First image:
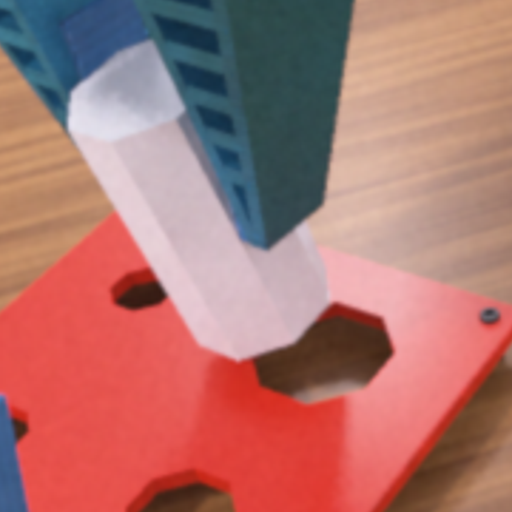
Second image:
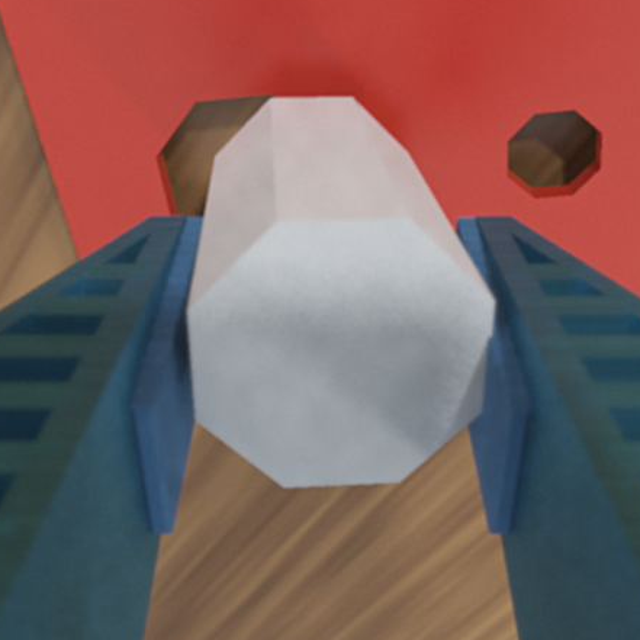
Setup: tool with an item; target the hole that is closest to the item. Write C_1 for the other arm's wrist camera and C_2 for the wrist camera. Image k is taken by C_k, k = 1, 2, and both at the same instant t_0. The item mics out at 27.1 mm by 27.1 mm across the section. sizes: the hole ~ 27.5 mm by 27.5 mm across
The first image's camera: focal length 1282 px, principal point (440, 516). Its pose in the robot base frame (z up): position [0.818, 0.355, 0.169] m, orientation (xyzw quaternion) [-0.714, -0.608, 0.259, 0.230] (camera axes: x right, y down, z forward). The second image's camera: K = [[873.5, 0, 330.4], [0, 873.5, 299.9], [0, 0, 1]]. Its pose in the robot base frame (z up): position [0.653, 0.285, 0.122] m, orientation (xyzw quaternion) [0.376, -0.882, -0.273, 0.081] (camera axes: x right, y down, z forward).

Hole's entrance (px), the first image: (322, 350)
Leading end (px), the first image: (263, 304)
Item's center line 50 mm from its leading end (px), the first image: (146, 87)
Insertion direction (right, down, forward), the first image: [0.09, 0.64, 0.76]
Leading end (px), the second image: (312, 192)
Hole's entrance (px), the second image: (249, 183)
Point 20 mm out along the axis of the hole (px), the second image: (229, 246)
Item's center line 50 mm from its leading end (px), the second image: (341, 358)
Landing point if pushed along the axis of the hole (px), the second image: (317, 165)
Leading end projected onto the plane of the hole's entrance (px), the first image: (272, 341)
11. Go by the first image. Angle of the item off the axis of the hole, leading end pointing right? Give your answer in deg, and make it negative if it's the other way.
11.5
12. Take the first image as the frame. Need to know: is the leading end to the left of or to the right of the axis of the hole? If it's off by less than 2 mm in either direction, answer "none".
Left
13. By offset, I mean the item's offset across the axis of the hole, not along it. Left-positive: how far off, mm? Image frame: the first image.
9 mm
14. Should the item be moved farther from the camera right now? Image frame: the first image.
No
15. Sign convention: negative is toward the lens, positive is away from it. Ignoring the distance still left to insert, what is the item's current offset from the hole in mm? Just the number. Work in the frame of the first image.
6
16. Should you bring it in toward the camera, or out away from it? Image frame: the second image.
Out away from it
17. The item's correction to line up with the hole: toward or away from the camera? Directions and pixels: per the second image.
Away
